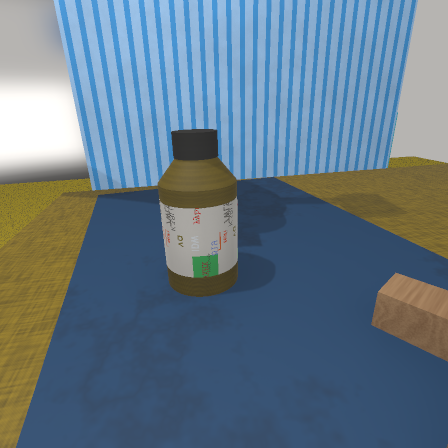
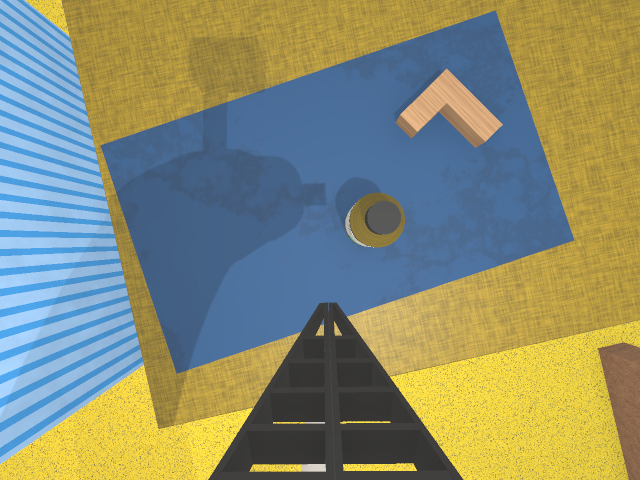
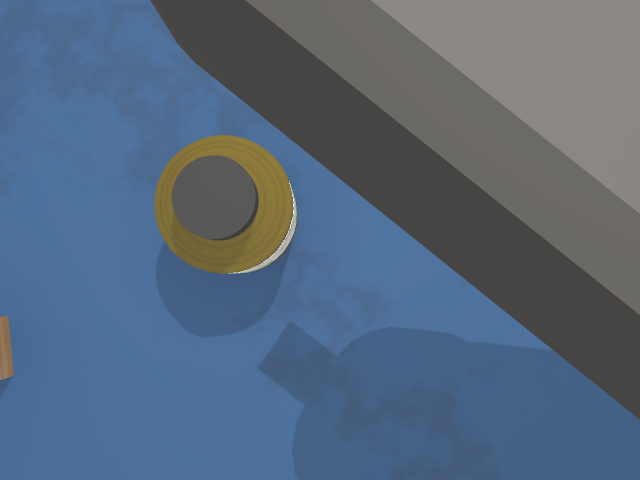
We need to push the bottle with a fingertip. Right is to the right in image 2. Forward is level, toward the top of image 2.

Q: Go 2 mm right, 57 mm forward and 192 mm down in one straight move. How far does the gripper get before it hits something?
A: All the way
